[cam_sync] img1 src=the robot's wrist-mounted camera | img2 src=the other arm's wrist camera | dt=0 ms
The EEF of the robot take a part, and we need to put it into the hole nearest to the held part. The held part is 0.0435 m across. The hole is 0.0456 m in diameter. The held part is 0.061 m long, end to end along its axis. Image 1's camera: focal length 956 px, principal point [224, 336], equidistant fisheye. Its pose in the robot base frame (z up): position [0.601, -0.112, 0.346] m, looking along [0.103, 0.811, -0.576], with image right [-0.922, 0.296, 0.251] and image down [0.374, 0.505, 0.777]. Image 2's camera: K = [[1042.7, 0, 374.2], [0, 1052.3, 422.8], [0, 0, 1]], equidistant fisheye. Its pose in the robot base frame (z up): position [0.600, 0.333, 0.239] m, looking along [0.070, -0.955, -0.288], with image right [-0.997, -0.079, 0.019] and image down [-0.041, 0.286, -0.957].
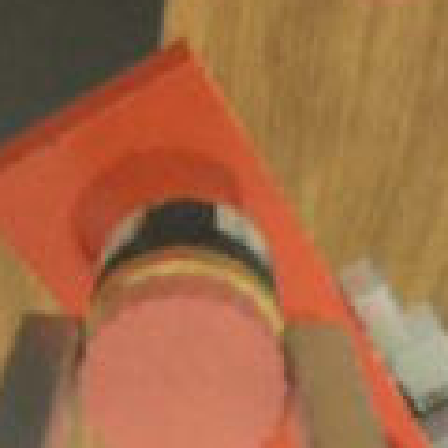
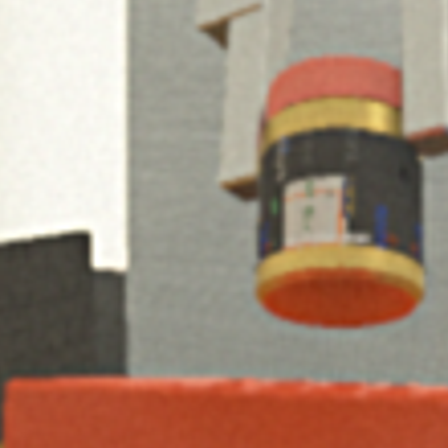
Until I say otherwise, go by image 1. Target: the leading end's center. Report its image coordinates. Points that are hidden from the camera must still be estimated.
[185, 270]

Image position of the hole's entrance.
[160, 226]

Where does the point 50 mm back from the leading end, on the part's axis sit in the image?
[183, 363]

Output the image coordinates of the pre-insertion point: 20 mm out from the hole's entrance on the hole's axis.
[170, 269]

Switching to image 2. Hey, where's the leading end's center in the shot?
[339, 304]

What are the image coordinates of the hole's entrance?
[324, 382]

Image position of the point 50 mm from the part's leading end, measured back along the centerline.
[342, 130]

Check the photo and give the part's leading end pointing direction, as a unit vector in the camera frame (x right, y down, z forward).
[0.00, 0.98, -0.22]

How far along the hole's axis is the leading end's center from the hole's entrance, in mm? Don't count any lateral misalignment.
19.8 mm

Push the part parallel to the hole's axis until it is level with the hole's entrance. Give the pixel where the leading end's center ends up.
[336, 382]

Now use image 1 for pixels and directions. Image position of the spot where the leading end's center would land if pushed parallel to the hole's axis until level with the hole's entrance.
[175, 228]

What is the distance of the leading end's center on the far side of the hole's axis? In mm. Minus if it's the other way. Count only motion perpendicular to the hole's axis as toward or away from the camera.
1.6

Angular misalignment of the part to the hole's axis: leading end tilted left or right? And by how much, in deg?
Right, 6°

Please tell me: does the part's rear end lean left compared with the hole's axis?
Yes

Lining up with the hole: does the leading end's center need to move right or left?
Left

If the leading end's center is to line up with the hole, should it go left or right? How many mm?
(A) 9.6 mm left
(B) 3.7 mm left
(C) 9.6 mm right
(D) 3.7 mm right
B

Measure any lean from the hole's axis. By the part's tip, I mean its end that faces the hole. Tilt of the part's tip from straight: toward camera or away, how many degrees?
Away, 14°

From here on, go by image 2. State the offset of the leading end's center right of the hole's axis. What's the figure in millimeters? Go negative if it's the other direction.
3.0

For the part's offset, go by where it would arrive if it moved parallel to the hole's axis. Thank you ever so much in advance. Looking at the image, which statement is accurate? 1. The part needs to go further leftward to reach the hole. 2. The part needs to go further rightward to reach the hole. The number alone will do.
1

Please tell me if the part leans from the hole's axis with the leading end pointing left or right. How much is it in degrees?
Right, 1°
